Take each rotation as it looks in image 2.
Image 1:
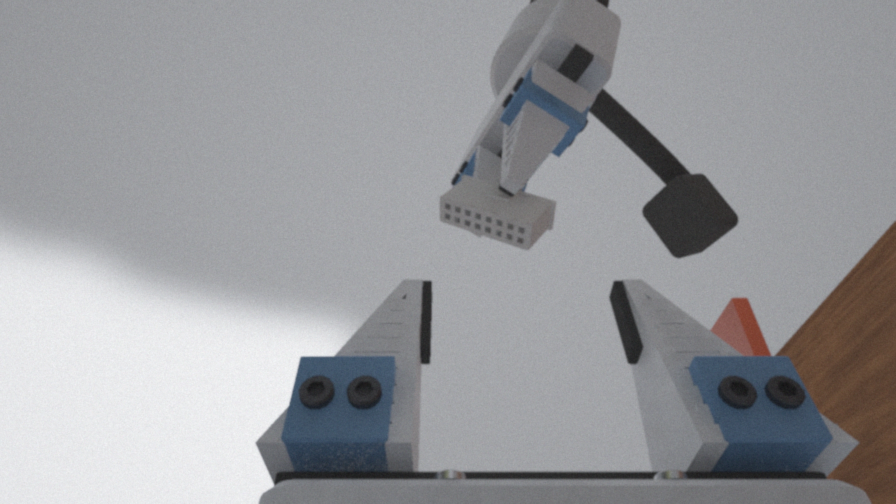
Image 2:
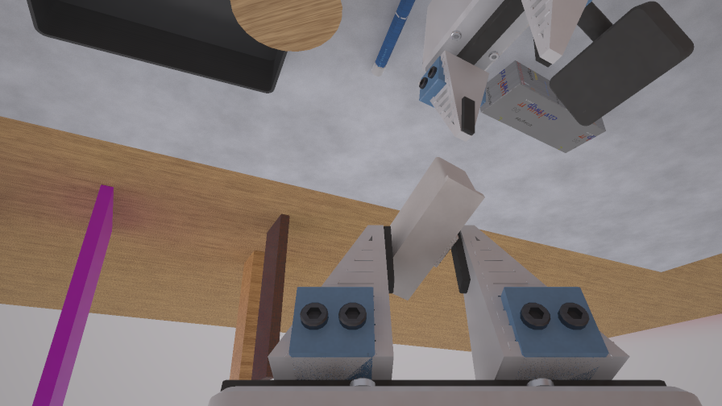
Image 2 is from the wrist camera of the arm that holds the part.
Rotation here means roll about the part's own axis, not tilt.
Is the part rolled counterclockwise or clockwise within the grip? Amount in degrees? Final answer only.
29 degrees clockwise

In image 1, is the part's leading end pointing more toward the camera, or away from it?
Toward

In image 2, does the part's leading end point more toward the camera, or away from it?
Away
